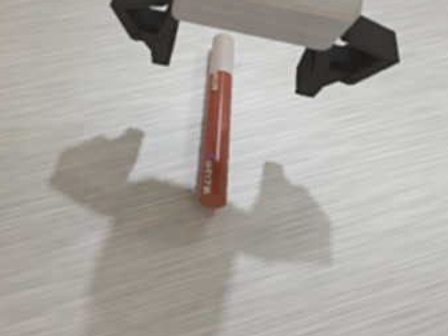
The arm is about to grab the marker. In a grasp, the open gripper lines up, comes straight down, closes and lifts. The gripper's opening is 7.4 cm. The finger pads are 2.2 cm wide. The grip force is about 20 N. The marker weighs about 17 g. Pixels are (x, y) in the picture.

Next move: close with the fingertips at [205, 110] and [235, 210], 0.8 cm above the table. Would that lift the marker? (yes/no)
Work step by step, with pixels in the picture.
Way in: a finger hits the marker at [221, 102].
Answer: no
